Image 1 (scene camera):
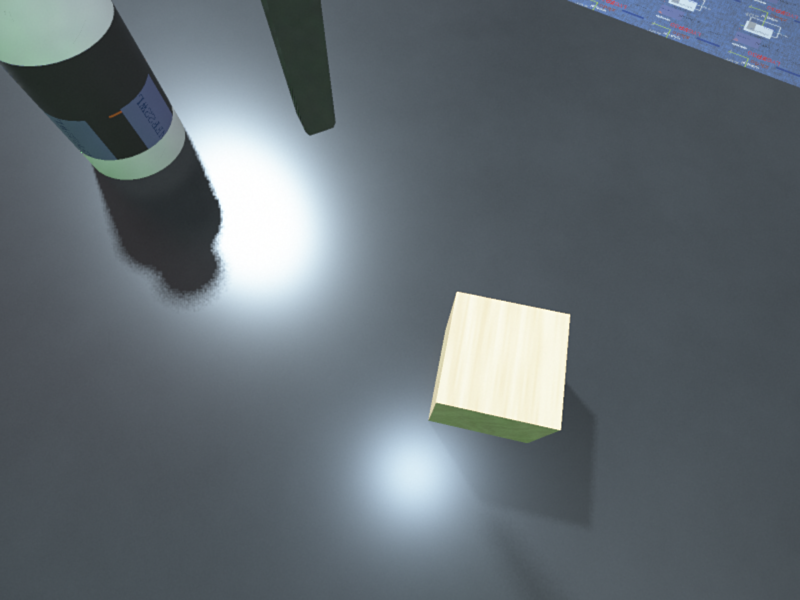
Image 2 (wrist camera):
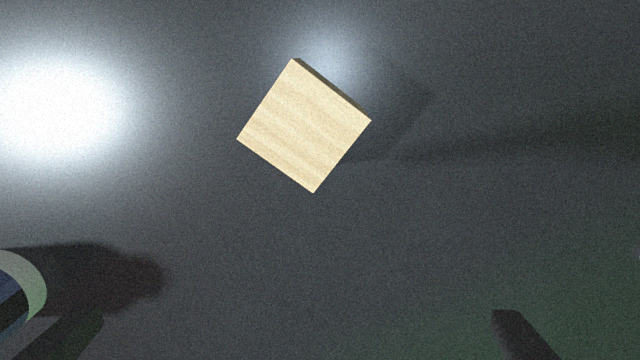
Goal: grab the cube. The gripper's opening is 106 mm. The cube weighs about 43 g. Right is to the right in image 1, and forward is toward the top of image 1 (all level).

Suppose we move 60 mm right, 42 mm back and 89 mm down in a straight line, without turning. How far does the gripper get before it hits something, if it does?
About 97 mm
